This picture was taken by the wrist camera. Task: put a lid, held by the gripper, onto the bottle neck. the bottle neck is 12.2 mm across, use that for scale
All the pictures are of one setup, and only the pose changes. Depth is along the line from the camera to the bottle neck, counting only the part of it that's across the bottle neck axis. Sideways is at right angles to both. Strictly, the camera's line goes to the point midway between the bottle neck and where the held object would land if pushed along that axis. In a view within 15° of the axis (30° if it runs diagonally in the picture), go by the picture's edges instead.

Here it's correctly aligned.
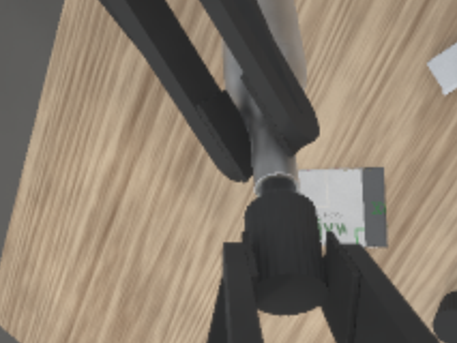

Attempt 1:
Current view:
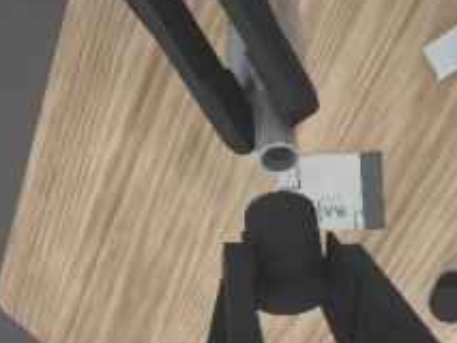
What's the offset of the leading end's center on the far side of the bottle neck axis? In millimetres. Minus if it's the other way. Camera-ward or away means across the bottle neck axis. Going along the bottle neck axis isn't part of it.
-1.7
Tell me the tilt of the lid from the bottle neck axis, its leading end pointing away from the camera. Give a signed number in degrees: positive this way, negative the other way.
0
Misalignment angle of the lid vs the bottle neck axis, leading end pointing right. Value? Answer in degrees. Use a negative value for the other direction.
0

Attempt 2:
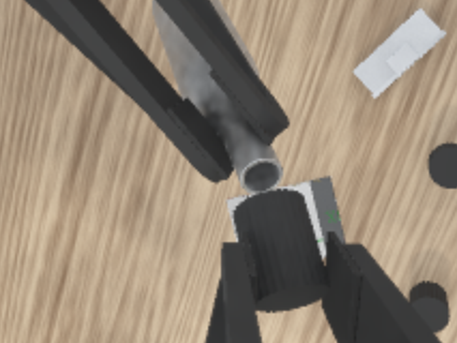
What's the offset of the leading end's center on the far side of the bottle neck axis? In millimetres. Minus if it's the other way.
-1.5
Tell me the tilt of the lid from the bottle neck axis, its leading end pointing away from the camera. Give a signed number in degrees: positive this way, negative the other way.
-19
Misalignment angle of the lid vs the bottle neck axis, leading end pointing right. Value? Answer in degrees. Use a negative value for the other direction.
8

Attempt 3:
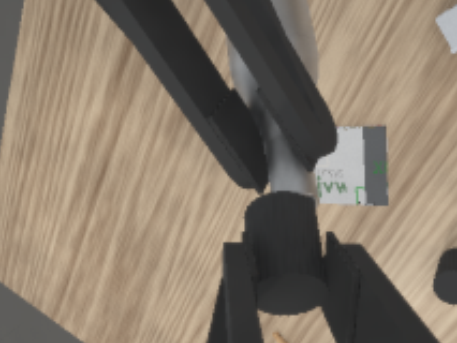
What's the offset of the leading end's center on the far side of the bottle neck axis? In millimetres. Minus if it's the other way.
0.1
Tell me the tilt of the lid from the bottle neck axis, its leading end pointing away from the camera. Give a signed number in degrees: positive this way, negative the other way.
10
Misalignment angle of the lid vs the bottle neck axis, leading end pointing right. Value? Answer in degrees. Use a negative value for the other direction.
1

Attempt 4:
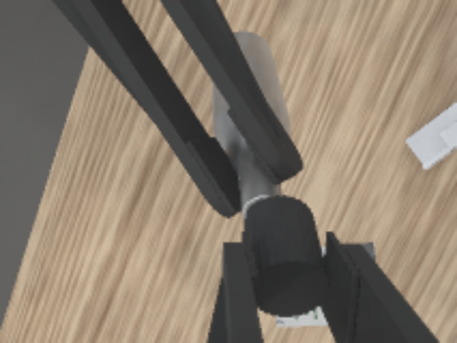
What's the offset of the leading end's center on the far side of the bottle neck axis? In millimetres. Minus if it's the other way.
-2.5
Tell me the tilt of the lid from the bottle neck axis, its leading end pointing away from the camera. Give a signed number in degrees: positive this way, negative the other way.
-2
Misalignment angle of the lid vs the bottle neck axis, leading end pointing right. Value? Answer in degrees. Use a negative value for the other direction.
0

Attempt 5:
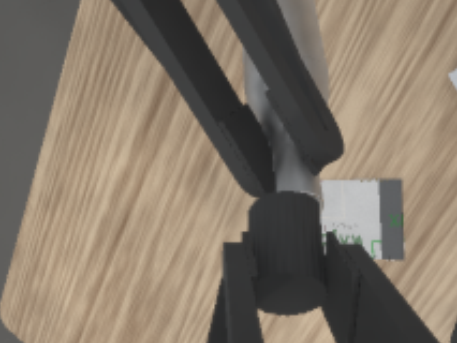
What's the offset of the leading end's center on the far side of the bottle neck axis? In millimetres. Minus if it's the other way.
-1.0
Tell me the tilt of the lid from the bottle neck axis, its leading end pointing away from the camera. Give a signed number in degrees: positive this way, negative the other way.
0
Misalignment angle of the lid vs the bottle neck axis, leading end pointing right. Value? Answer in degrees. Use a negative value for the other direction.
2

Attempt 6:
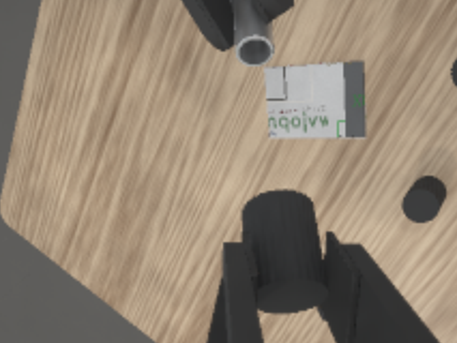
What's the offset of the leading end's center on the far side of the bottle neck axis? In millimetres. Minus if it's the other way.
0.5
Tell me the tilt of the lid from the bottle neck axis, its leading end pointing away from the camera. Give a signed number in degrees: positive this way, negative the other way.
0
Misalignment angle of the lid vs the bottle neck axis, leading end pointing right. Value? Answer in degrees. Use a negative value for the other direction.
-2

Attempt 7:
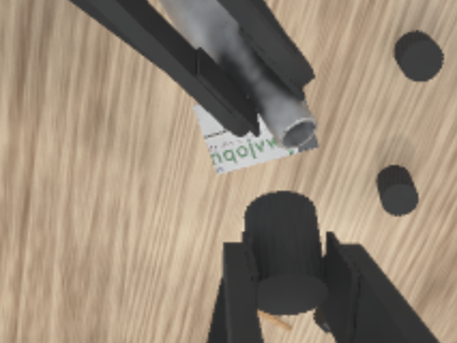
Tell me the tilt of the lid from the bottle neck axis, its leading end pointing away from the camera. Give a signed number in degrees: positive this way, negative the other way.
19
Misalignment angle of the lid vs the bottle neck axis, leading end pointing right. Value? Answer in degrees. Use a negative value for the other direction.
18
